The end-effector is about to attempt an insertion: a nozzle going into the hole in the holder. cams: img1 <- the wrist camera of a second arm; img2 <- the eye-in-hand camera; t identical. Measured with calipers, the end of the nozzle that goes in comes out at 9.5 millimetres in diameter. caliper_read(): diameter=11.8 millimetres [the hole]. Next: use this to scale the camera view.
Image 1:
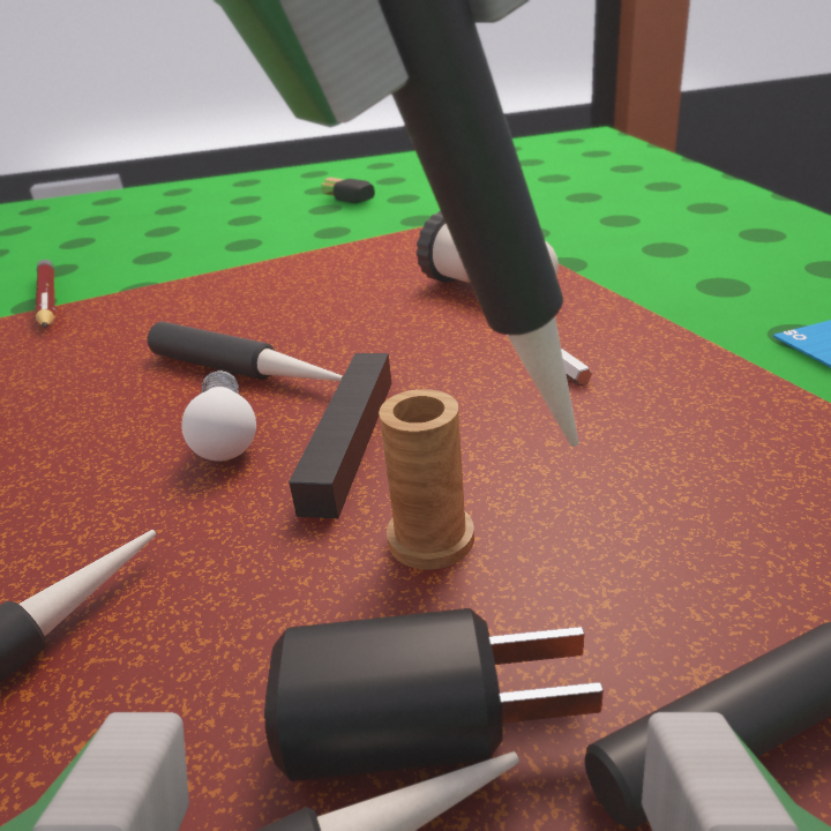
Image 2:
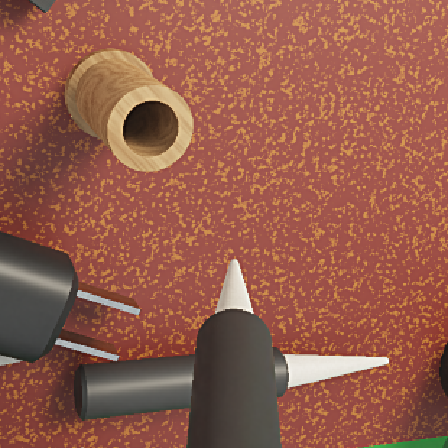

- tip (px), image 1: [574, 442]
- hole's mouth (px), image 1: [418, 409]
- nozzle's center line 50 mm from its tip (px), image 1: [498, 237]
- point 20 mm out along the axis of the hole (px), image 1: [411, 328]
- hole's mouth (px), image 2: [151, 128]
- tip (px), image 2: [234, 263]
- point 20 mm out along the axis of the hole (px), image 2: [180, 153]
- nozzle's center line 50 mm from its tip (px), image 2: [234, 389]
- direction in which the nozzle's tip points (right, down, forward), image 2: [0.00, -0.22, 0.98]
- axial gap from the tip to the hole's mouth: 0 mm
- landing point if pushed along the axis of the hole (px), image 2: [233, 262]
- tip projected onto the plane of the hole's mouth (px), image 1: [574, 444]
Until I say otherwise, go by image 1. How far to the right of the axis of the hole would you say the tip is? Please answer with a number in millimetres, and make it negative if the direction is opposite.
33
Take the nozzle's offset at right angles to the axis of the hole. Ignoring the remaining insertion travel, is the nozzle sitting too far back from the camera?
No.
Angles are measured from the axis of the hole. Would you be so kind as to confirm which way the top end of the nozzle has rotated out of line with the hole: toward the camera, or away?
Toward
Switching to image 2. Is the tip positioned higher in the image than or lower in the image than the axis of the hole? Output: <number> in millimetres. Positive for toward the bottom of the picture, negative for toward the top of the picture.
32
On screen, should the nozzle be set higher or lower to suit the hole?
higher
